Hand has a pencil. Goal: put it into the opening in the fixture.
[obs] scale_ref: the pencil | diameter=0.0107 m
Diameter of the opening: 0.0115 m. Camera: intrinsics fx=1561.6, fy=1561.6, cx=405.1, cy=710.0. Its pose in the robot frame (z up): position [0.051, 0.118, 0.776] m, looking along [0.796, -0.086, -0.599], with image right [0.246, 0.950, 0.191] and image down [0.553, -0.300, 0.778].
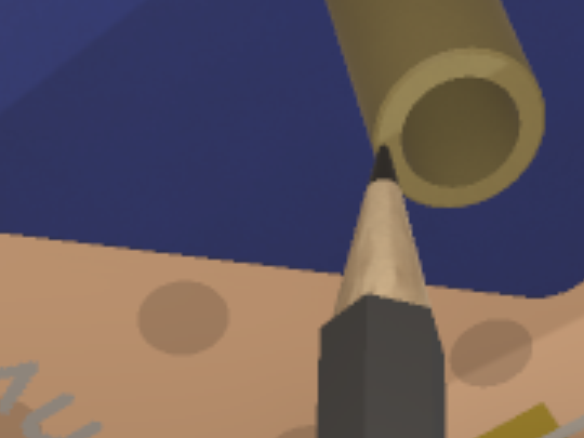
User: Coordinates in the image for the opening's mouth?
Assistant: [460, 133]

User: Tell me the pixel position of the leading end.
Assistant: [383, 149]

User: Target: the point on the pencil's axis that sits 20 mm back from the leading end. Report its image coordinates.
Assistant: [383, 303]

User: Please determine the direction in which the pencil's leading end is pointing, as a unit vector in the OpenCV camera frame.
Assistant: [0.00, -0.84, 0.54]

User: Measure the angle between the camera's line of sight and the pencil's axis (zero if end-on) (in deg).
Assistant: 38

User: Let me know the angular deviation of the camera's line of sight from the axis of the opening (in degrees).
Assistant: 34

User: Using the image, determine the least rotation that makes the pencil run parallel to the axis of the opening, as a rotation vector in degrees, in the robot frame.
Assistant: [-12, -2, 0]

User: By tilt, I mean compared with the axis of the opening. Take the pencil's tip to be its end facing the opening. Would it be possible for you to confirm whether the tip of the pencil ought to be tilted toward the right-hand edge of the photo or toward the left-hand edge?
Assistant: It ought to be tilted toward the left-hand edge.

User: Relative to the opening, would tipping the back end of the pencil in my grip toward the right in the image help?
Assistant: Yes

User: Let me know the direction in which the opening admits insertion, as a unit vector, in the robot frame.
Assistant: [0.00, 0.00, -1.00]

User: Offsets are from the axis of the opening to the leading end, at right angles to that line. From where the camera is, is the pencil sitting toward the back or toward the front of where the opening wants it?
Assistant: front

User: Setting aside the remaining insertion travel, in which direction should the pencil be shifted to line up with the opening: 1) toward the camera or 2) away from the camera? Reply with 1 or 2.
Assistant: 2

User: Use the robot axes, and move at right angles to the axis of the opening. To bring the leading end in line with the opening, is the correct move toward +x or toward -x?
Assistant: +x

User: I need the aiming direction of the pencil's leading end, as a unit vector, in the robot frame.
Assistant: [-0.04, 0.20, -0.98]

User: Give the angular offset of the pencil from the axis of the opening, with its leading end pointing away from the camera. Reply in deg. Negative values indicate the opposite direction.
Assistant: -1

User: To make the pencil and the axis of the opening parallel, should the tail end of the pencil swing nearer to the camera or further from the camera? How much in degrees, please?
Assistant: 1° nearer

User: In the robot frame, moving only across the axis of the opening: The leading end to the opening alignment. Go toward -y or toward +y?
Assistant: +y
